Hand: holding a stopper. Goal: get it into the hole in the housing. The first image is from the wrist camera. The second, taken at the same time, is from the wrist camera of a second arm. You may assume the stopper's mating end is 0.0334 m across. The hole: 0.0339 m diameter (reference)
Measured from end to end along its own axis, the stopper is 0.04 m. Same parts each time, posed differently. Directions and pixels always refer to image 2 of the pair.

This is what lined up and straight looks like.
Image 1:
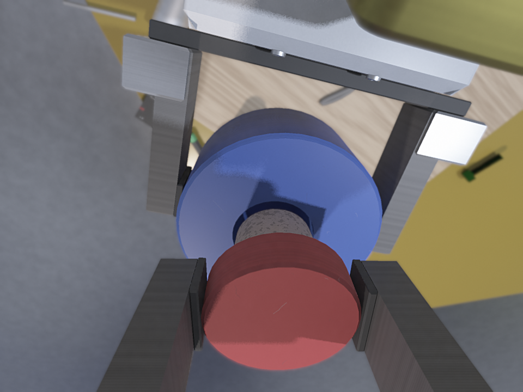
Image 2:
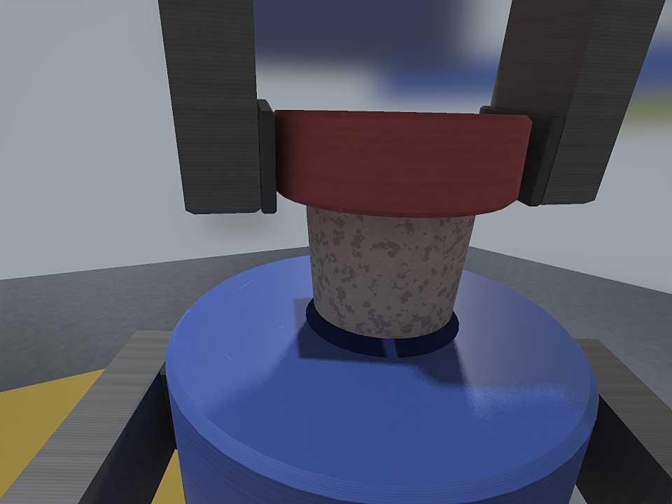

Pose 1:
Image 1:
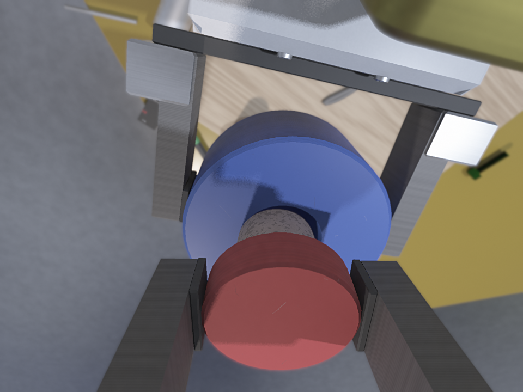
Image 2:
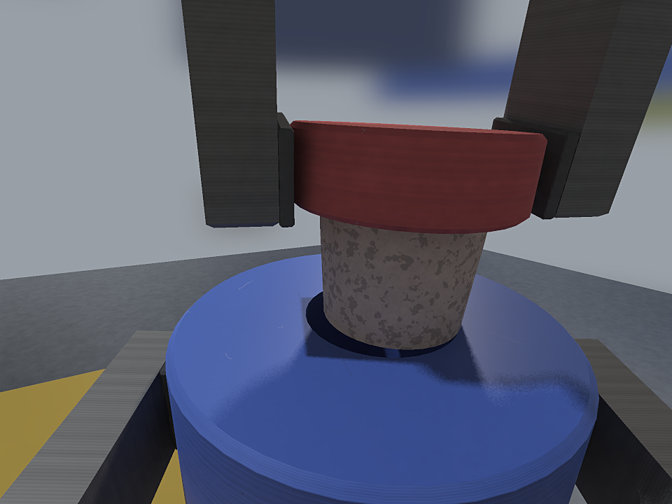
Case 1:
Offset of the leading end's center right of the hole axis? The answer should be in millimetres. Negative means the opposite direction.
2.2

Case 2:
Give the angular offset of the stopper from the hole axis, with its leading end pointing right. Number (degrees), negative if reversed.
-1

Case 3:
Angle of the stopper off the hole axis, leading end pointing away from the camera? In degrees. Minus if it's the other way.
0
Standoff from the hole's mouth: 0.5 mm

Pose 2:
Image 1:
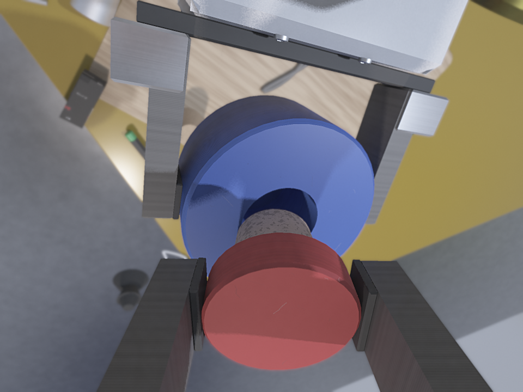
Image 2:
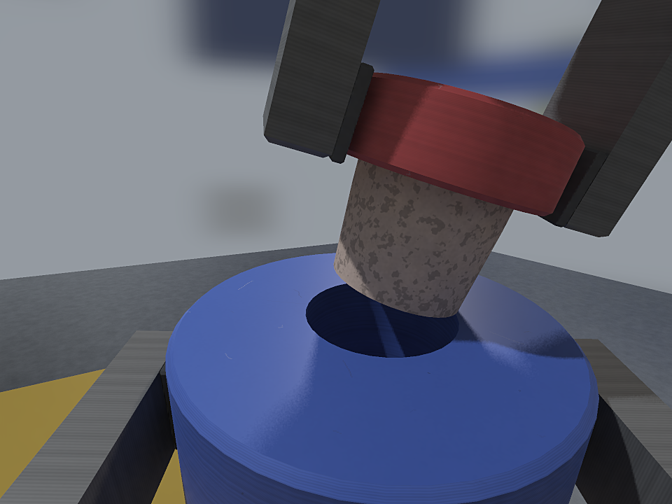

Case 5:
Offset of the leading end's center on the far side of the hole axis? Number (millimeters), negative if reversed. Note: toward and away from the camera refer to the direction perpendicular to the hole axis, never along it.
5.5

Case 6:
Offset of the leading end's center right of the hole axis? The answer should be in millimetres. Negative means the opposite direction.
2.8

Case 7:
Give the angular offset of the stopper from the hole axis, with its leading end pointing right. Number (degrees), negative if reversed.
-15

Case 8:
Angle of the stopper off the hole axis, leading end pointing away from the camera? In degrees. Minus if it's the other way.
-5
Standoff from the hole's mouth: 5.2 mm

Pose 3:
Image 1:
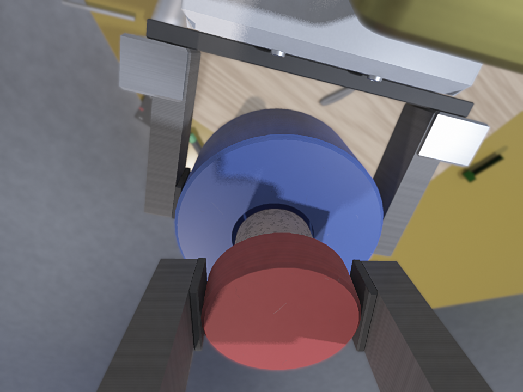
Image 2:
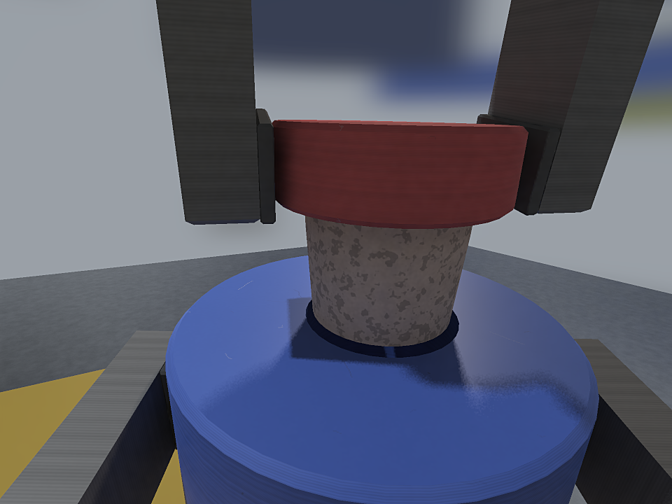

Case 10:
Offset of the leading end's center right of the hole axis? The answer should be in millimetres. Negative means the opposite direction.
-0.2

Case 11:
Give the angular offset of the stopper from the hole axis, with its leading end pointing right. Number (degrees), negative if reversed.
0

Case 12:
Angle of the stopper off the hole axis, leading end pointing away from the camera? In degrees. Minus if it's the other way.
0
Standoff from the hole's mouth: 1.1 mm
